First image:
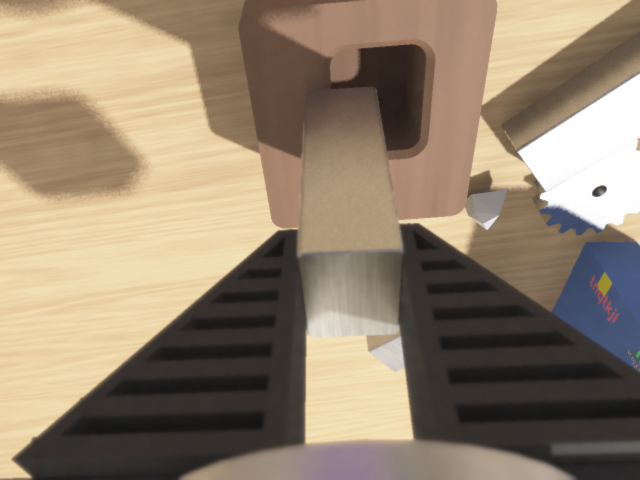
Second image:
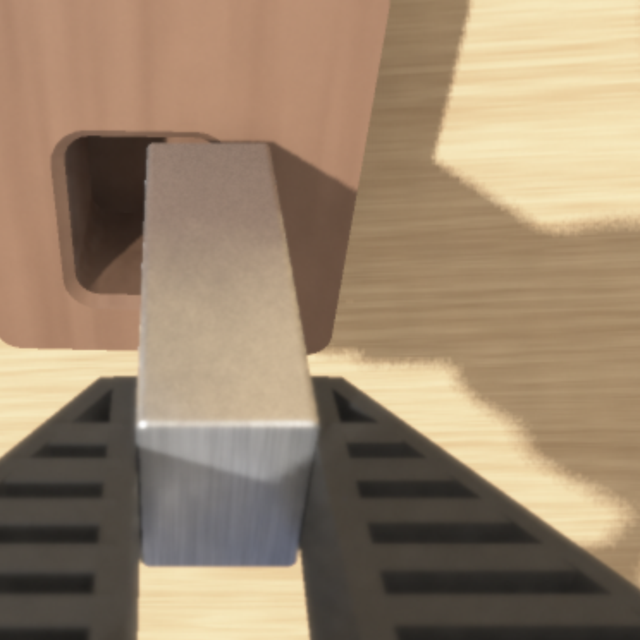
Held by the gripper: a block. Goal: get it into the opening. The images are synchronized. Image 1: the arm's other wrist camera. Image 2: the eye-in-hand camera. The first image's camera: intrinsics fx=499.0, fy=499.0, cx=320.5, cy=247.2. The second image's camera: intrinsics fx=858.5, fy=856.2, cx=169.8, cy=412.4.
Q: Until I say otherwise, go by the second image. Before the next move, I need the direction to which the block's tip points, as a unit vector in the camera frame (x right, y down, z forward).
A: [0.00, -0.69, 0.72]
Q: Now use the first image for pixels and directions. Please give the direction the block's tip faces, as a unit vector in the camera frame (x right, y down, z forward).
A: [0.00, -0.69, 0.72]
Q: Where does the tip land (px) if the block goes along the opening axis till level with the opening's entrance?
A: (341, 125)
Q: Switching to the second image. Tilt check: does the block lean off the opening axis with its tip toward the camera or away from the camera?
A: away
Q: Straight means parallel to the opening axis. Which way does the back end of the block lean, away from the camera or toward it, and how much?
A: Toward the camera, 2 degrees.
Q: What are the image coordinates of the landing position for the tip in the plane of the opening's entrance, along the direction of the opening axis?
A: (206, 204)
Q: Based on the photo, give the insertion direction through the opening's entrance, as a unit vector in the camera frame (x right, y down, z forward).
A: [0.04, -0.71, 0.70]
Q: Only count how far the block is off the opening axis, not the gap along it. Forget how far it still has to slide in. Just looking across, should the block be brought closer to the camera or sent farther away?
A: farther away
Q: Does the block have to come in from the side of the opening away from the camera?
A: No
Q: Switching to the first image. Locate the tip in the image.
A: (341, 129)
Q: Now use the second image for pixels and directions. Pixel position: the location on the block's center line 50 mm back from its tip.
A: (218, 423)
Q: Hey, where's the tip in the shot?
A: (206, 213)
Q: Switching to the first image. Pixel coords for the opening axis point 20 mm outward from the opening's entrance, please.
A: (388, 143)
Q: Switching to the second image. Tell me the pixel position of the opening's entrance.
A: (143, 228)
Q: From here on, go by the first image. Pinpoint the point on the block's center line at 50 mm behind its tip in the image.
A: (349, 251)
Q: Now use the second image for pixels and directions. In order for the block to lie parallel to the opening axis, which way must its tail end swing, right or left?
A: left
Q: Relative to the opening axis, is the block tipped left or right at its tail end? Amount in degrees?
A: right, 2°
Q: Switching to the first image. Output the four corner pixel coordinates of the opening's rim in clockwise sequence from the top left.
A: (329, 53), (429, 45), (420, 152), (335, 158)
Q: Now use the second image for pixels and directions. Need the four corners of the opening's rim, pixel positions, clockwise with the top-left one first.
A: (60, 141), (222, 144), (215, 303), (76, 300)
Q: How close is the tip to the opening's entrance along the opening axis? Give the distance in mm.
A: 2.6 mm
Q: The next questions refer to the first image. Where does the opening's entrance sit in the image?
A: (378, 106)
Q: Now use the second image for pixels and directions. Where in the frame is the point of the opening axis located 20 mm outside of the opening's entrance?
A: (135, 299)
